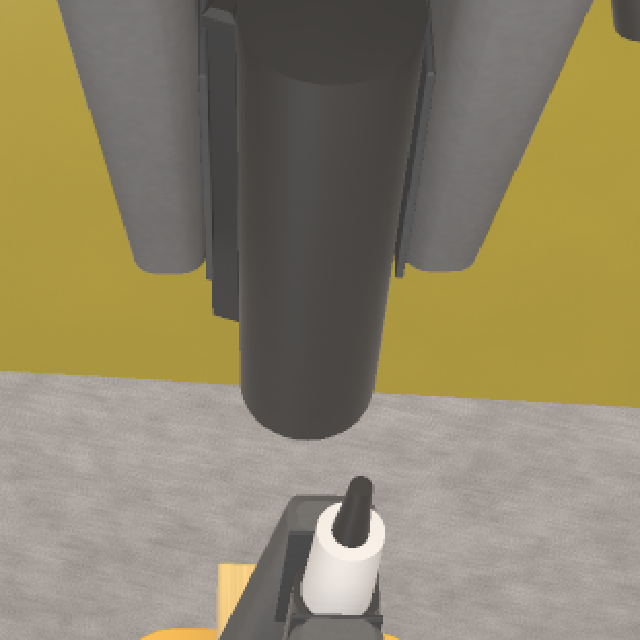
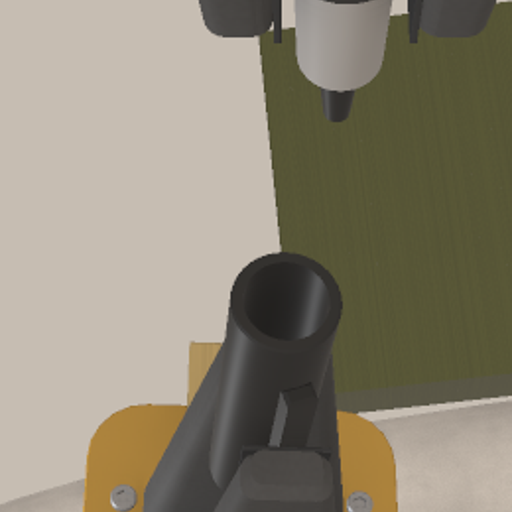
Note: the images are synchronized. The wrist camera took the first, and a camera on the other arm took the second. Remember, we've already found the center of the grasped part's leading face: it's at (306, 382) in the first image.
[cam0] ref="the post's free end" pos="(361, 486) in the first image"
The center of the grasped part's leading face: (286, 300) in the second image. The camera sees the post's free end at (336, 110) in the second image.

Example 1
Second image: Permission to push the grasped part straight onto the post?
No. Tilt the grasped part's rear end 5° to the right and 4° away from the viewer, pivoting on its leading end. Move the grasped part 4.7 mm to the right and 9.1 mm away from the viewer. Then guide it straight on.
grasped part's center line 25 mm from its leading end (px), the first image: (316, 234)
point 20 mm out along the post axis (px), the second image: (331, 200)
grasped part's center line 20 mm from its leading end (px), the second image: (272, 371)
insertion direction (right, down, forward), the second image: [0.00, -0.47, -0.89]
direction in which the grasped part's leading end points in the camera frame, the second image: [0.09, -0.52, -0.85]
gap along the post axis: 27.8 mm
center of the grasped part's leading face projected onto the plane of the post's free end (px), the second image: (286, 188)
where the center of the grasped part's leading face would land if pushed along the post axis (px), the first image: (283, 522)
